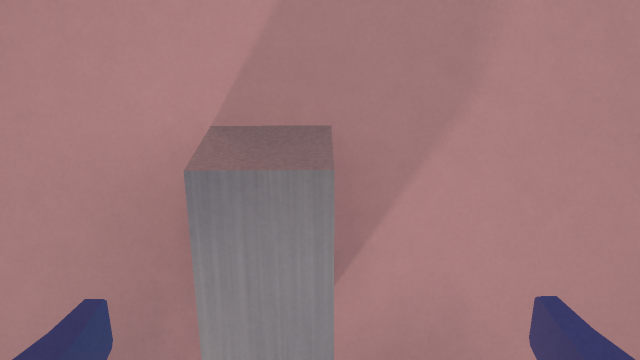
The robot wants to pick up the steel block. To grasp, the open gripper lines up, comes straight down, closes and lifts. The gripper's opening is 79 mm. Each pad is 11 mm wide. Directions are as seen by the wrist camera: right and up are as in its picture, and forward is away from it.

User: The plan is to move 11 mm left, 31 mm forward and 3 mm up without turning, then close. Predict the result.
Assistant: It's held firmly, and lifts cleanly.

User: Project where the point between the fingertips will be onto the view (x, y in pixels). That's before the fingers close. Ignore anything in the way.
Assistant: (272, 274)

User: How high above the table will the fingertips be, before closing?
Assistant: 26 mm
